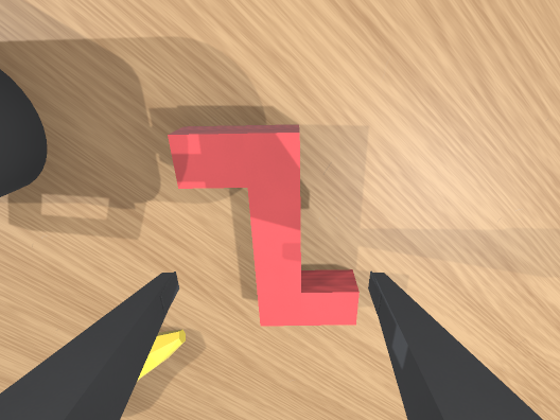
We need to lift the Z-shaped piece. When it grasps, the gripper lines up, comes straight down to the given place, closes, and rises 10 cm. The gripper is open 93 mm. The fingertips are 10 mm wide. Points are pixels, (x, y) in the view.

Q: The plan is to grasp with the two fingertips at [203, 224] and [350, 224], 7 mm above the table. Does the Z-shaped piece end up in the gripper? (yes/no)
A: yes
